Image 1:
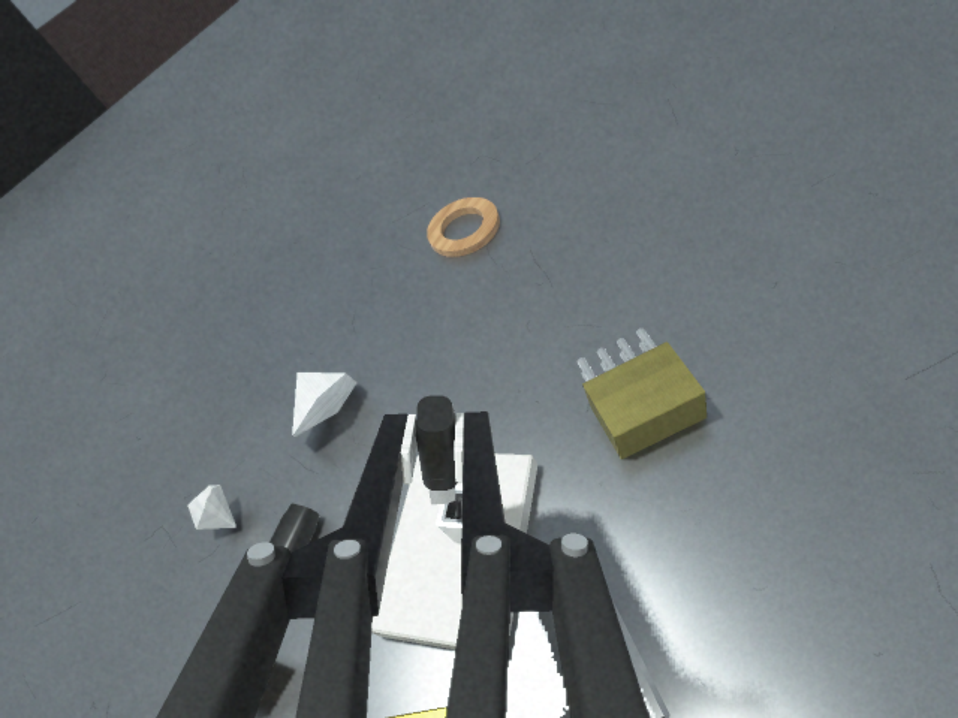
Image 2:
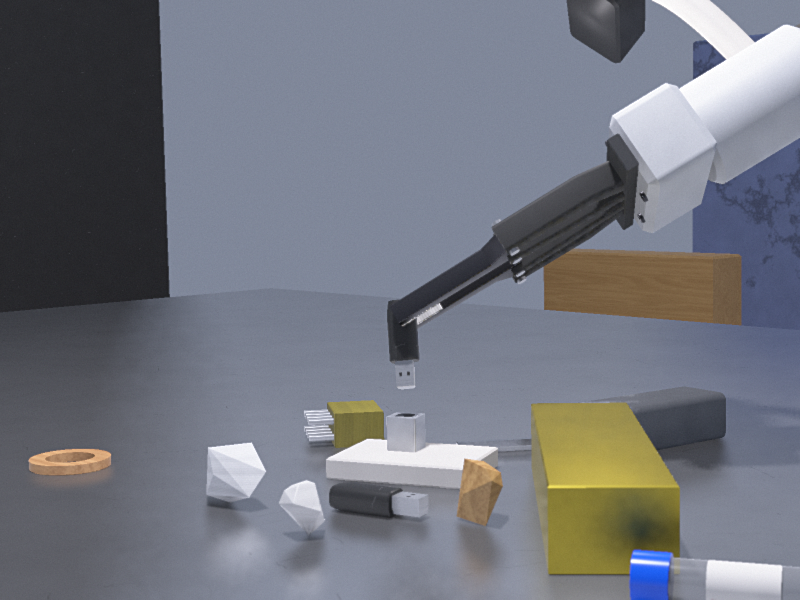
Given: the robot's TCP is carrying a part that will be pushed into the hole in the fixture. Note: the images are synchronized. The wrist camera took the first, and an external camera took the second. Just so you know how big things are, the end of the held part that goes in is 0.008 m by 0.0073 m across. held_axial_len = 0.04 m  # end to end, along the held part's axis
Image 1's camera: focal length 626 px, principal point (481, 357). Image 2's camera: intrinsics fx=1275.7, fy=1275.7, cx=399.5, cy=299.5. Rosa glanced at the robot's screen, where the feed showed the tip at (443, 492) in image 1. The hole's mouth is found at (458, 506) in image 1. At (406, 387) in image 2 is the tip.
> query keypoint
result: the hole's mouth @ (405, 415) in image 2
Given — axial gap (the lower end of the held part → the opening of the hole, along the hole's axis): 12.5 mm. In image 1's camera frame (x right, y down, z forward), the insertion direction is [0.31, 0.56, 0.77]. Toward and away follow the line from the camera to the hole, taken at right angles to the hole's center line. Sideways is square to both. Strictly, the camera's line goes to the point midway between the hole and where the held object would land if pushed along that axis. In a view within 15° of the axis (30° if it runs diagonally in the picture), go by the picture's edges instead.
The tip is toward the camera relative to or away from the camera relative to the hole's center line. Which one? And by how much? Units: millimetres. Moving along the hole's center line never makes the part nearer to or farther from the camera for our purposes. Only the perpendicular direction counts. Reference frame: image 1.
toward, 0.2 mm
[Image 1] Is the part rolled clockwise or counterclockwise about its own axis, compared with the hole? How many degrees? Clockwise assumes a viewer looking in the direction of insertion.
counterclockwise, 14°
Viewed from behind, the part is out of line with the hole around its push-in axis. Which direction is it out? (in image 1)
Counterclockwise
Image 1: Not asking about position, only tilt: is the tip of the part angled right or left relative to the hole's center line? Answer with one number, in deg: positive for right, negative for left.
-17
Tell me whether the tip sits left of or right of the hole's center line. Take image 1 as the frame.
left
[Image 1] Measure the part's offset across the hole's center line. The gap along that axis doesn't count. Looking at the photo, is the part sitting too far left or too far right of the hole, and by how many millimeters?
Too far left, 0.7 mm
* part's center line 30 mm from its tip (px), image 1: (436, 435)
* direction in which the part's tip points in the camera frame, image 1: [0.01, 0.67, 0.74]
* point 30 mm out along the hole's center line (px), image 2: (404, 348)
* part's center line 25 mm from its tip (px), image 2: (402, 333)
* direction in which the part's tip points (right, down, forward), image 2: [0.07, 0.97, -0.22]
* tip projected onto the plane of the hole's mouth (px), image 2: (407, 415)
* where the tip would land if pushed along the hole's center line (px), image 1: (457, 508)
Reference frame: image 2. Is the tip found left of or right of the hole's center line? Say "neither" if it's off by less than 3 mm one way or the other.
neither
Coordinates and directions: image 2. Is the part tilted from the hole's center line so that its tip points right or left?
right
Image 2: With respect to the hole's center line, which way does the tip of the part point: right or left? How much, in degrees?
right, 3°
